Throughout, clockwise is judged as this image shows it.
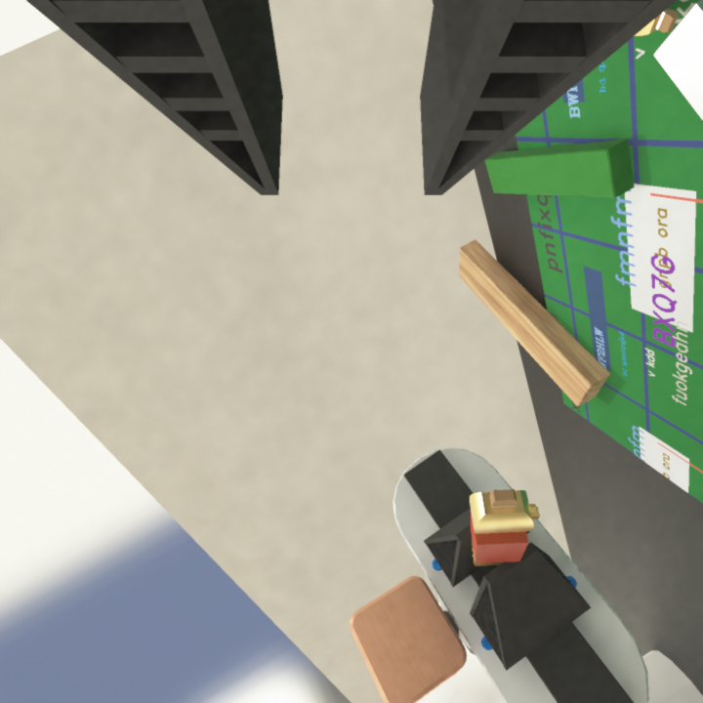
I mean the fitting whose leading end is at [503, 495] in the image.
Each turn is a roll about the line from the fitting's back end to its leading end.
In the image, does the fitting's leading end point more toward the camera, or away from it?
Toward
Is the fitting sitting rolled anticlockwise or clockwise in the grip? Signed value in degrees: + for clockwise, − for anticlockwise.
+29
